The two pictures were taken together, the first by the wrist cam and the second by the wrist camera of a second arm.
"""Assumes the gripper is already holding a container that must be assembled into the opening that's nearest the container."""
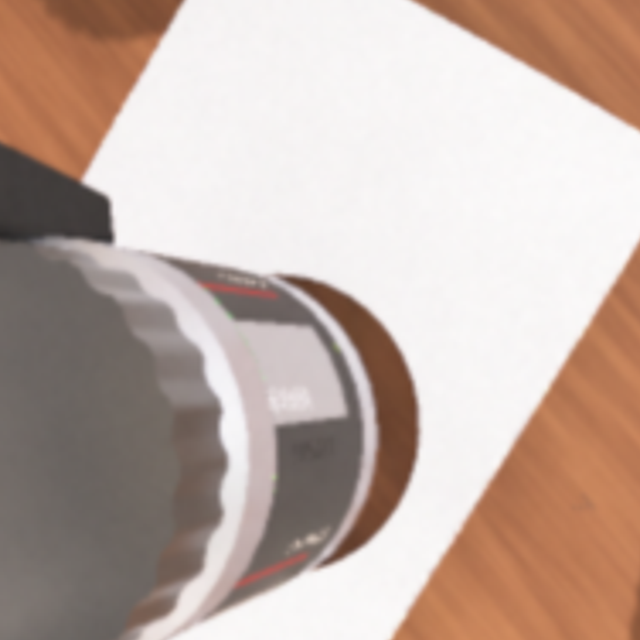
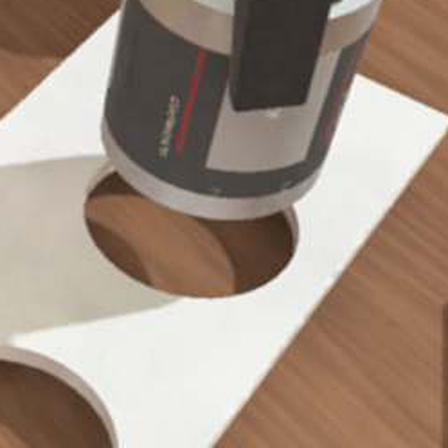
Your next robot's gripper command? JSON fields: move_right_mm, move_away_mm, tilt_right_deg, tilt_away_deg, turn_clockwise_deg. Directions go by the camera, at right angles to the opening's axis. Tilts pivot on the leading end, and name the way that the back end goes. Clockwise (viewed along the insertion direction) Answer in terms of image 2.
{"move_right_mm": 0.0, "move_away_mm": 0.2, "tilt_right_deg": 0, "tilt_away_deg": 0, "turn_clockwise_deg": 0}
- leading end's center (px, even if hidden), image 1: (222, 432)
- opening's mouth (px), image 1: (273, 425)
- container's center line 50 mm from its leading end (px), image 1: (45, 456)
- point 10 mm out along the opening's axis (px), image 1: (250, 428)
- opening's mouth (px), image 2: (191, 216)
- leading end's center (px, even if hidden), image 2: (209, 144)
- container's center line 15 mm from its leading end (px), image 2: (224, 89)
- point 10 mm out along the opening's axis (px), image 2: (199, 183)
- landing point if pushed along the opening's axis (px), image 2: (191, 216)
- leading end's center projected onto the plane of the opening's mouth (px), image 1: (273, 426)
